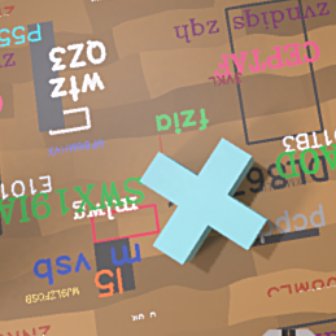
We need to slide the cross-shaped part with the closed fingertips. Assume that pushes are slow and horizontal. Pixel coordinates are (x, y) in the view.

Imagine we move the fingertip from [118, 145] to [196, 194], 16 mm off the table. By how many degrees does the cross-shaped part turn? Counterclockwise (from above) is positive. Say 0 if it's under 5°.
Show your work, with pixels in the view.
In the view, it goes mostly right.
The center of mass is at [206, 200].
The push's line passes through the center of mass.
Pushing right, through the center of mass, slides it with almost no turn.
Answer: 0
